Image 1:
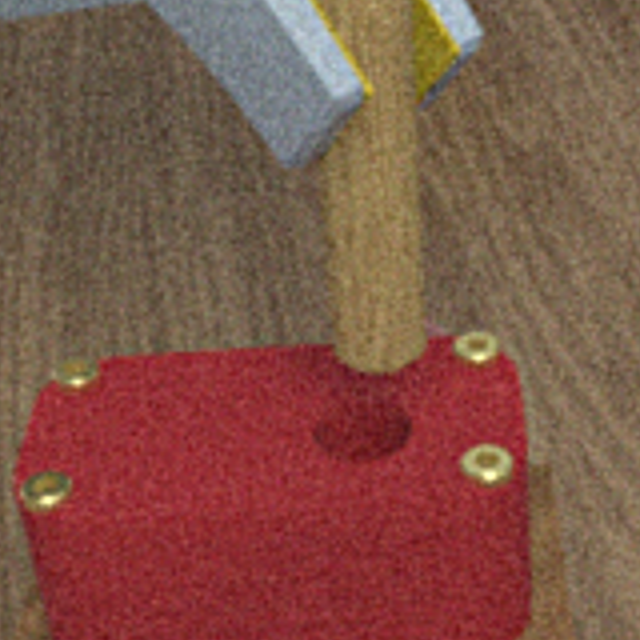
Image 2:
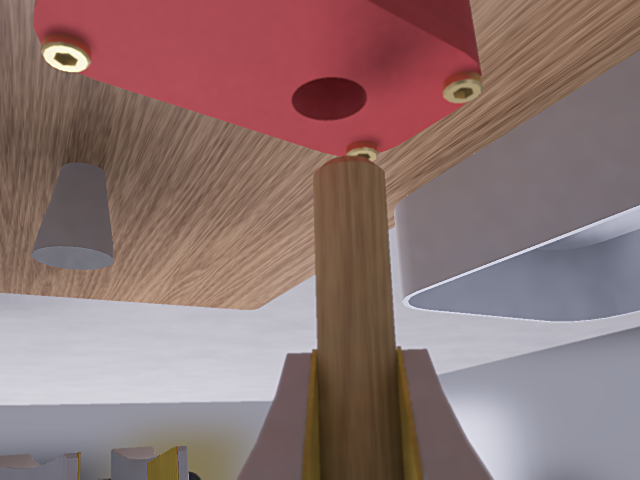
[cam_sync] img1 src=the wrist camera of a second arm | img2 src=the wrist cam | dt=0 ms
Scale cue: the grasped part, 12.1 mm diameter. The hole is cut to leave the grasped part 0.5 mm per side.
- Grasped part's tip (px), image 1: (380, 353)
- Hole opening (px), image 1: (362, 431)
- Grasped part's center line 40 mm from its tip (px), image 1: (360, 71)
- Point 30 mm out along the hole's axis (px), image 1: (343, 233)
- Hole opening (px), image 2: (329, 100)
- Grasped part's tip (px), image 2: (348, 165)
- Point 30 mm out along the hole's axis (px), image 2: (338, 265)
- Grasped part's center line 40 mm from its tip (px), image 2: (359, 414)
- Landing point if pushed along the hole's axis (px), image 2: (344, 105)
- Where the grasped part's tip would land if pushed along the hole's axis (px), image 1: (387, 428)
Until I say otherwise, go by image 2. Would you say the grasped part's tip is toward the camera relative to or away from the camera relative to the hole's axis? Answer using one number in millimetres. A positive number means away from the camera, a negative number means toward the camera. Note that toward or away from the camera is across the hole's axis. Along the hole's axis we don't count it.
1.9
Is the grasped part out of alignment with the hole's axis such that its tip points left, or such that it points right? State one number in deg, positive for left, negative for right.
-1
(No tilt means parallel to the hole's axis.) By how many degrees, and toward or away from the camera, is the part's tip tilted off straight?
3 degrees, toward the camera.
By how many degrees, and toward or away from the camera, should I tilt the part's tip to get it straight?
3 degrees, away from the camera.
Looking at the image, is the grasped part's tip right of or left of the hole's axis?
Right
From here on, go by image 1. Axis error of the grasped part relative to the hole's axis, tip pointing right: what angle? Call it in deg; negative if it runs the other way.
-1
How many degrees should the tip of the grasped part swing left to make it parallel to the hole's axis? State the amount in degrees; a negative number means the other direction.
-1
